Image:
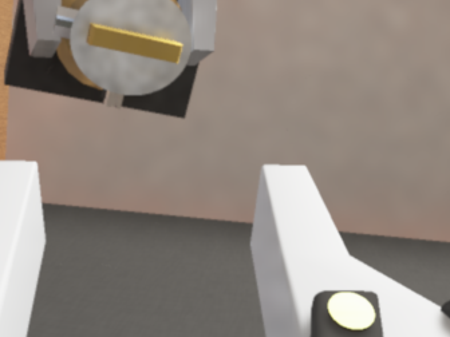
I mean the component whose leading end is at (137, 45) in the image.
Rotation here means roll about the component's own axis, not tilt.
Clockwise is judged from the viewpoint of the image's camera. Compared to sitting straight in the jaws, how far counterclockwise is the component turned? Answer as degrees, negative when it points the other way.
-8

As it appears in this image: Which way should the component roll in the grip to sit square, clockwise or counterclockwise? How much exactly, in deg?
counterclockwise, 8°

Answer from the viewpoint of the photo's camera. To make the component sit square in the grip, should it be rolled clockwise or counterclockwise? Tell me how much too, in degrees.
counterclockwise, 8°

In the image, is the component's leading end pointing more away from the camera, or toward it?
toward

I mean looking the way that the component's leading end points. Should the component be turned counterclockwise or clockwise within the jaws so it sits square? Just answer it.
clockwise
